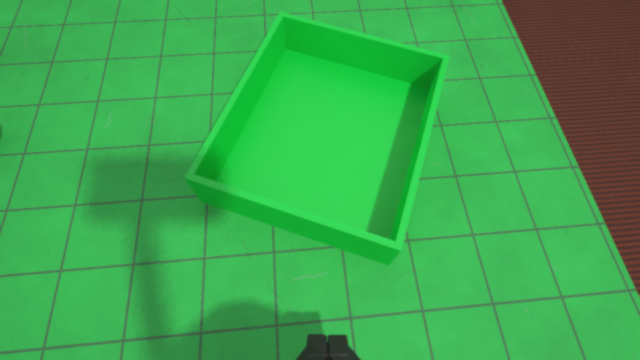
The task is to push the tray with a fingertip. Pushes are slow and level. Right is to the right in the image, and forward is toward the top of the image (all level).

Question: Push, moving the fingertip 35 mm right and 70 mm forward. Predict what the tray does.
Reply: It slides, and turns counterclockwise by about 10° (seen from above).

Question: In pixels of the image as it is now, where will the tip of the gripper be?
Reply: (387, 209)

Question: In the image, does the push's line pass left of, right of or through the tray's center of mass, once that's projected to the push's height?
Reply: Right of it

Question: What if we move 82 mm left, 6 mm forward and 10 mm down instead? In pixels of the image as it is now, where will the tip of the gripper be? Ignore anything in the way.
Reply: (166, 333)
